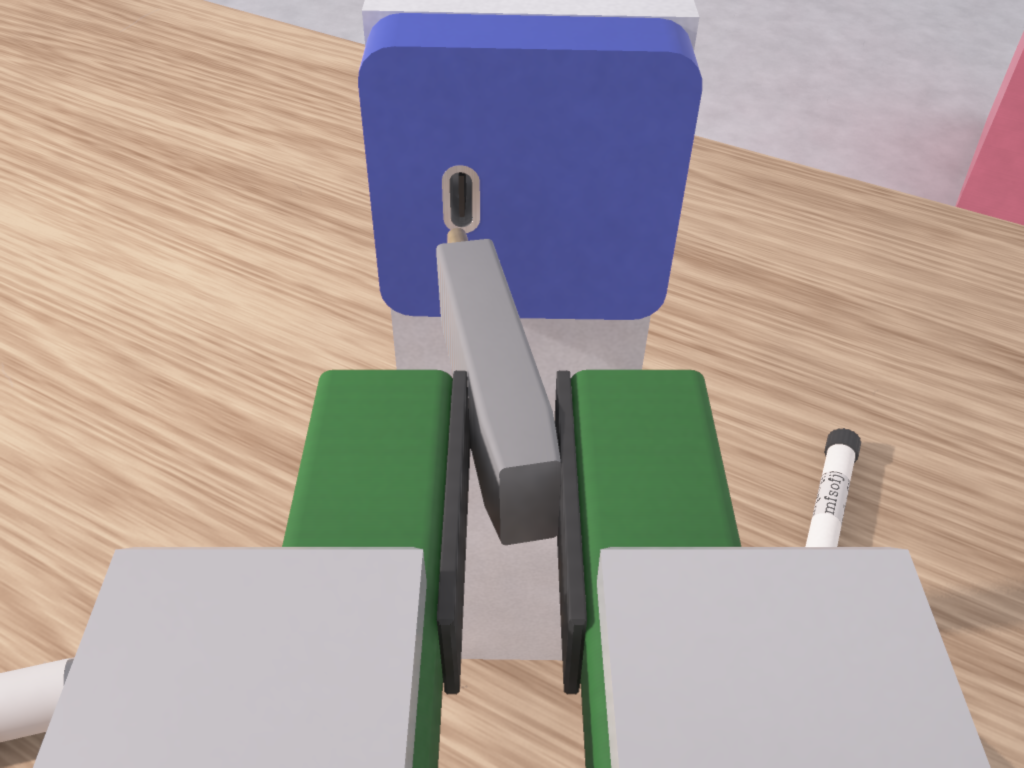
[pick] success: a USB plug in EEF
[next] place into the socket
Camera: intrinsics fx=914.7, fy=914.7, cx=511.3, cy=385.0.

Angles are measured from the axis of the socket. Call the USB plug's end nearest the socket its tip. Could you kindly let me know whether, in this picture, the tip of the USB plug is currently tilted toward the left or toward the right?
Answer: The tip is tilted toward the left.

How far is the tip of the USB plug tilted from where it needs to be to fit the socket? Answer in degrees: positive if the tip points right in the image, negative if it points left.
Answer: -10.8°

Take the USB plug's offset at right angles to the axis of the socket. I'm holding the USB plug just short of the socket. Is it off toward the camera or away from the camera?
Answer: It's off away from the camera.

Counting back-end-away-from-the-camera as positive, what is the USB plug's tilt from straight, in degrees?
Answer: -6.5 degrees

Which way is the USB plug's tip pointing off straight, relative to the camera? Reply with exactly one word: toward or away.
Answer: away

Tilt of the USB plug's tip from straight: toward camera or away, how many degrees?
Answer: Away, 6.5°
